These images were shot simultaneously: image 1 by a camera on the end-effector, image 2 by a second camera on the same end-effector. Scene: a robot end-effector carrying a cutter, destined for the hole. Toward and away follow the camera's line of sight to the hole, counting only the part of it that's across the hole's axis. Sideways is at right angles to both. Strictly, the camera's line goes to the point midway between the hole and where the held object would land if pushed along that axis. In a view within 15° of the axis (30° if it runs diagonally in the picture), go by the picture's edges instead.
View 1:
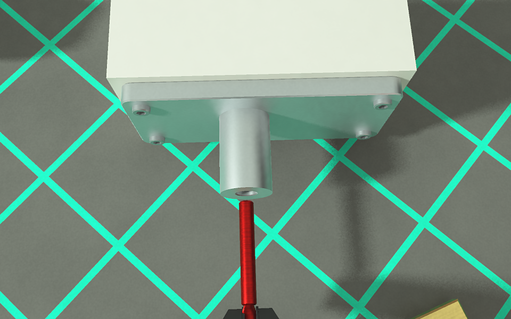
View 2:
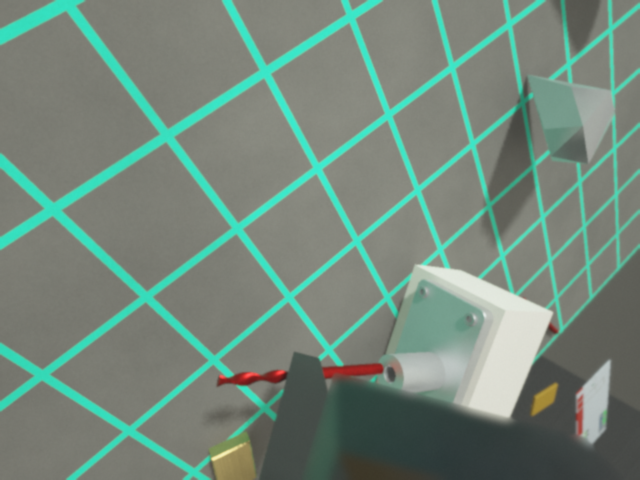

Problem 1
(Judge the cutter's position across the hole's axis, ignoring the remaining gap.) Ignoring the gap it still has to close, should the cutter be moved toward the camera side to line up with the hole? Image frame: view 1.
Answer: Yes

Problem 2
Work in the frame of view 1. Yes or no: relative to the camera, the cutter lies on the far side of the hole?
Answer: Yes
